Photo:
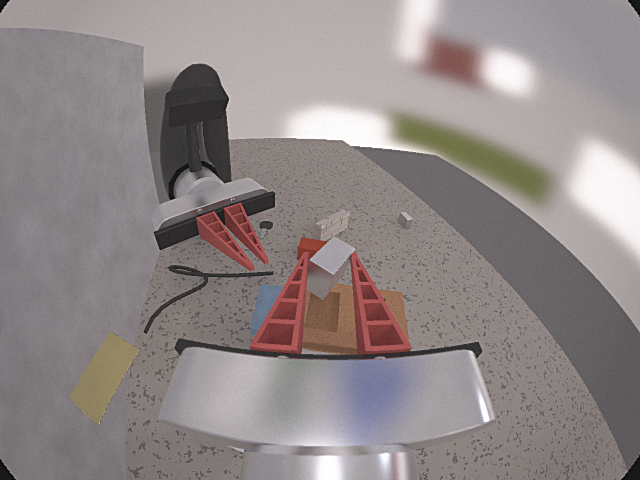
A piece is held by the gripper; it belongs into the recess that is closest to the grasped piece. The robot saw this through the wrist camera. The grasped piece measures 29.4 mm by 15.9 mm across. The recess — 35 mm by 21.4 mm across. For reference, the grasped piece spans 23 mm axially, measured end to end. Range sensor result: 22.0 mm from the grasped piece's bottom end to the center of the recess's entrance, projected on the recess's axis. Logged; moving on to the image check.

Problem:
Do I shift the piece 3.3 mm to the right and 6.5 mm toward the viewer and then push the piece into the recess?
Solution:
Not yet. Swing the piece's rear end 7.9° to the left, pivoting on its bottom. Twist it 23.7° anticlockwise, as seen from its rear end. Then make that move, and guide it straight in.
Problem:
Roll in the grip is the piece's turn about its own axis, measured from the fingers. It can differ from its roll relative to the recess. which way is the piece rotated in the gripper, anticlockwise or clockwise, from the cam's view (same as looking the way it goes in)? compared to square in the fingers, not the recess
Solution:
clockwise
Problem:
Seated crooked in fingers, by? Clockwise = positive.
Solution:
+29.3°
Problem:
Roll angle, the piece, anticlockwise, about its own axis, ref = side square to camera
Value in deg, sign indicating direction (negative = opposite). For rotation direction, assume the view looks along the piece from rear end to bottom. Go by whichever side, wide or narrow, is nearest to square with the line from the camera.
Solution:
-14.4
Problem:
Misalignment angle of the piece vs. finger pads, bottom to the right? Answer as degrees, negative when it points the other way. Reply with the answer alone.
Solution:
-13.6
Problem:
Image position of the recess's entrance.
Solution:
[323, 309]
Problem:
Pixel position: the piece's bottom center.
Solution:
[323, 279]
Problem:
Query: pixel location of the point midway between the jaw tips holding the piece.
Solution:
[329, 255]
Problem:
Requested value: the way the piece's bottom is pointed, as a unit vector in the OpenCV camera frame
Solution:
[-0.23, 0.76, 0.60]
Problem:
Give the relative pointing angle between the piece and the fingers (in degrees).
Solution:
85.4
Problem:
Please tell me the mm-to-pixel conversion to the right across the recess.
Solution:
1.5
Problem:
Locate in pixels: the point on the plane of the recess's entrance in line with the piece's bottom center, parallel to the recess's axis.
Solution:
[320, 301]
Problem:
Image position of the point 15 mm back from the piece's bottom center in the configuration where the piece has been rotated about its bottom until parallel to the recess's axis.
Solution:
[326, 262]
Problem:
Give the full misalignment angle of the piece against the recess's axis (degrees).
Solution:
8.1
